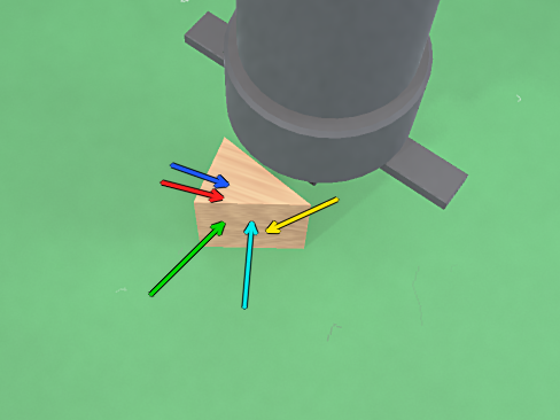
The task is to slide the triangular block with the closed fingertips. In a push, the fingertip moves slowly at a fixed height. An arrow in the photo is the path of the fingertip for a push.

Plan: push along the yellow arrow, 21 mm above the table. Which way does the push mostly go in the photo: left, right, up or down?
left

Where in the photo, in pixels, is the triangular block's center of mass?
(243, 205)

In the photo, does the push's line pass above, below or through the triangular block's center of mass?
Below it

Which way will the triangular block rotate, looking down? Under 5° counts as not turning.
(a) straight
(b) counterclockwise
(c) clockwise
c
